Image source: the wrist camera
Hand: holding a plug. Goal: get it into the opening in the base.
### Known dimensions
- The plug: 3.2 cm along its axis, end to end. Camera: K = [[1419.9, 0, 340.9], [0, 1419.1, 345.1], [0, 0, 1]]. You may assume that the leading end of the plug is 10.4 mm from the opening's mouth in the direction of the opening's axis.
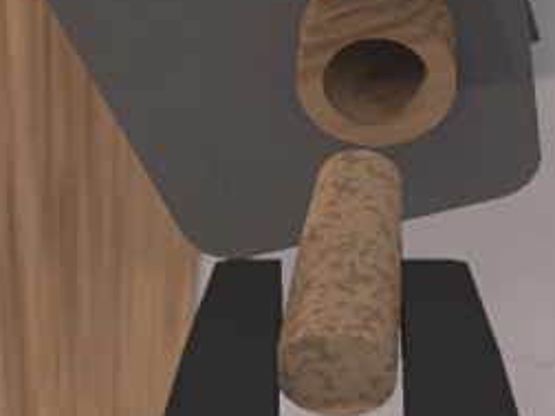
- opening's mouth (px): (376, 83)
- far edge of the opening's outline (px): (374, 126)
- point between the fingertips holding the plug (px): (341, 279)
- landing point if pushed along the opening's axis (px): (361, 128)
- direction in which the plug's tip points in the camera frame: [0.09, -0.71, 0.70]
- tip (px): (359, 182)

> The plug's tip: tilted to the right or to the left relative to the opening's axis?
right

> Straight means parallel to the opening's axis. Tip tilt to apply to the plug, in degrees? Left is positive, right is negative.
+3°

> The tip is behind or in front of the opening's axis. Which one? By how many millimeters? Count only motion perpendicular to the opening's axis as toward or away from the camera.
behind, 7.0 mm

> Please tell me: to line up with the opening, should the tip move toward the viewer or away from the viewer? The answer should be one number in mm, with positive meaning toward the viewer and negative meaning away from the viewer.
7.0

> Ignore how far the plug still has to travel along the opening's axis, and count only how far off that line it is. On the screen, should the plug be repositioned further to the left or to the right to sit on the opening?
It should be repositioned further to the right.

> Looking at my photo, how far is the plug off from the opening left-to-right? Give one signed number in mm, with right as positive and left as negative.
-1.6 mm
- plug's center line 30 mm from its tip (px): (336, 362)
